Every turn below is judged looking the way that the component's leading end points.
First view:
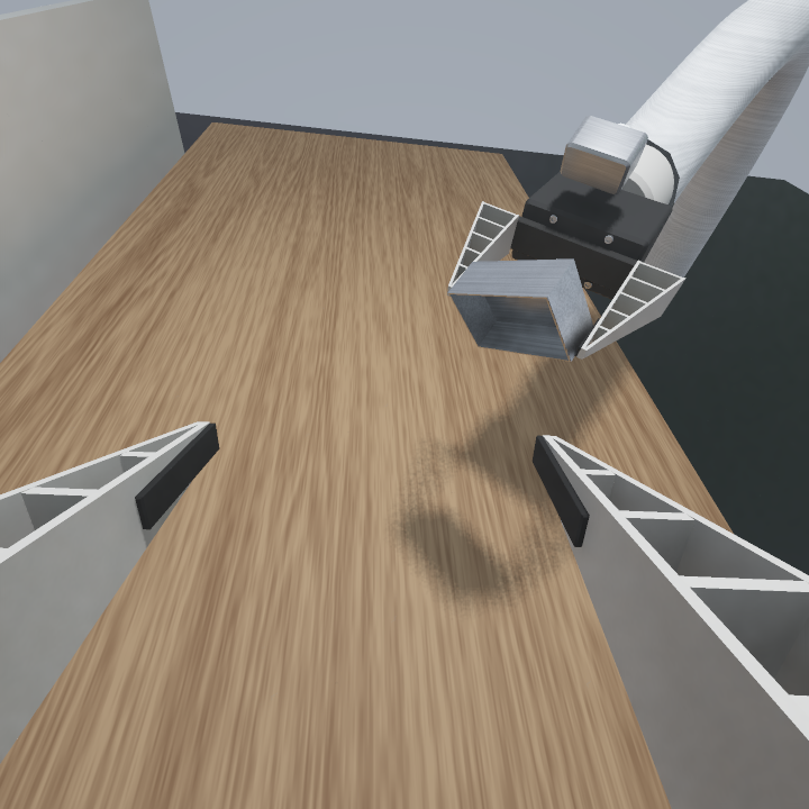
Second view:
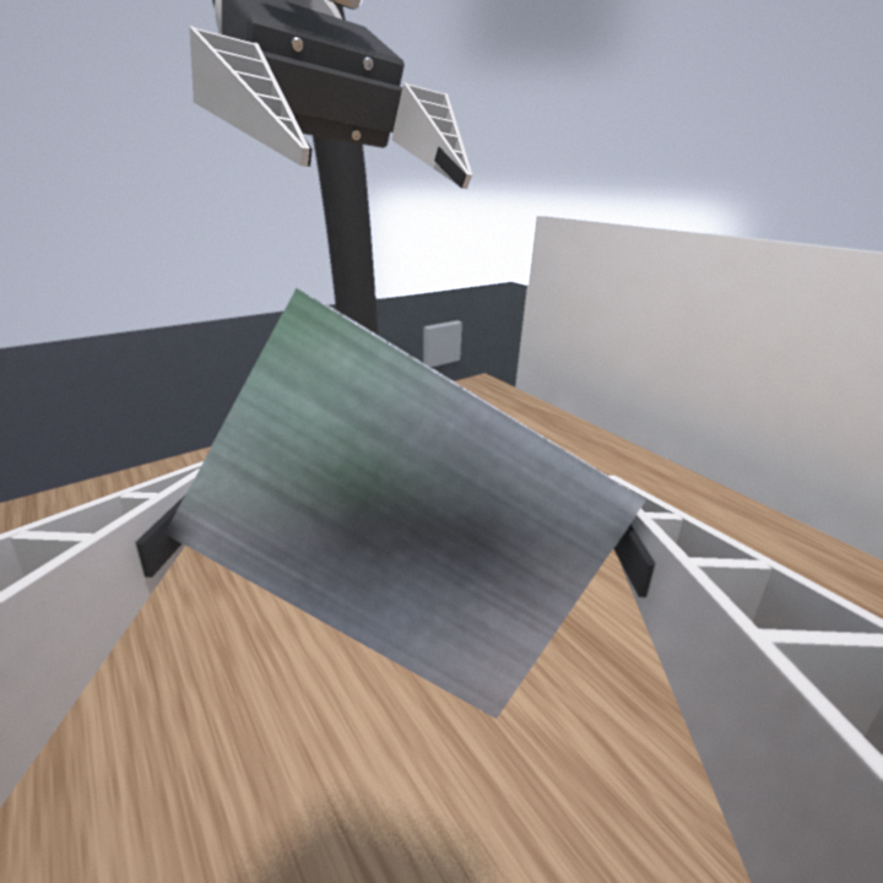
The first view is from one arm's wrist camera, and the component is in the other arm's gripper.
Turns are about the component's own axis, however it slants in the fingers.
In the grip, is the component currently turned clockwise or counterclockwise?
Clockwise
